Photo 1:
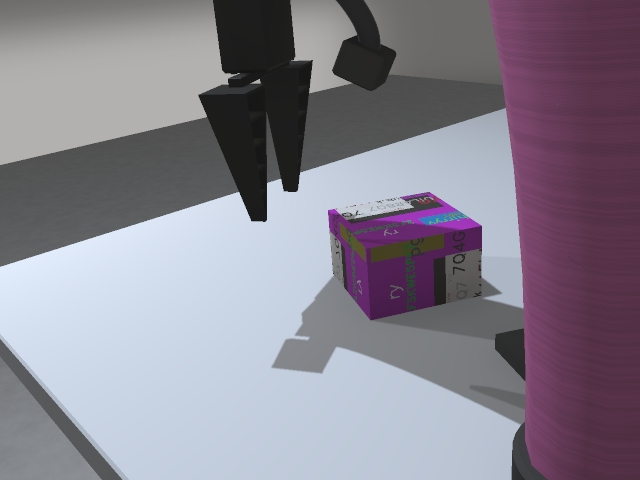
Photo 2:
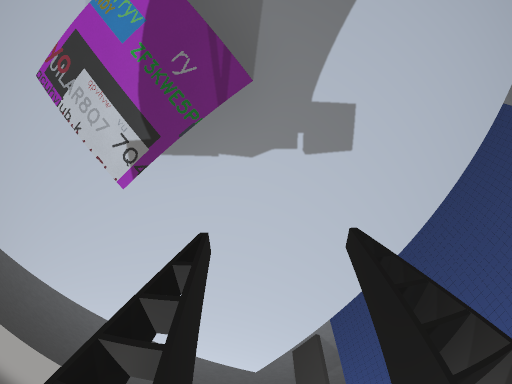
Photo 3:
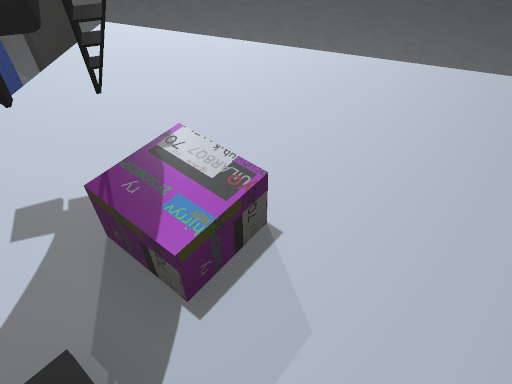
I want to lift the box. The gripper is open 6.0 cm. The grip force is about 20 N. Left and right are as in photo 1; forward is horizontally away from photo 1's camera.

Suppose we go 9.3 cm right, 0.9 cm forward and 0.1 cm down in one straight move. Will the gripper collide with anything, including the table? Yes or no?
No
